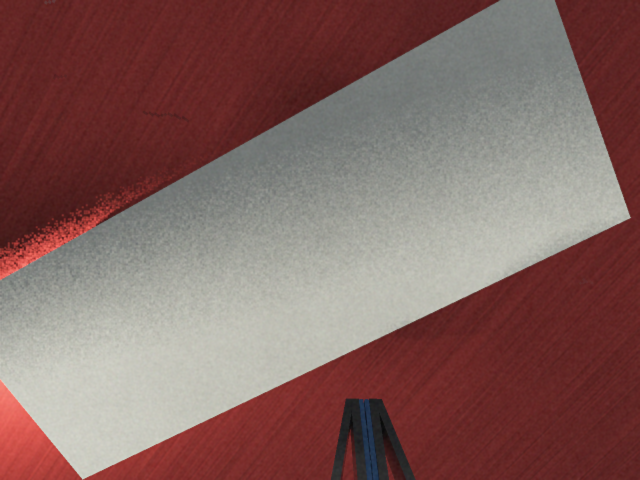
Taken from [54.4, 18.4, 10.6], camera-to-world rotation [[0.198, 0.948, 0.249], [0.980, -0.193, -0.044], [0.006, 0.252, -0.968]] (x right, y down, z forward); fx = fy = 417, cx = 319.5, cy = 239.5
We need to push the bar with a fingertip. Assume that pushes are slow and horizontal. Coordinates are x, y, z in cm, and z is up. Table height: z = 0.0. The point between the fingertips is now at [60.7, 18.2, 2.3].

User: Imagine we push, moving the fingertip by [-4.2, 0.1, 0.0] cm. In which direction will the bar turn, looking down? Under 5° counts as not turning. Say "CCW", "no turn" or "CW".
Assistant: CCW
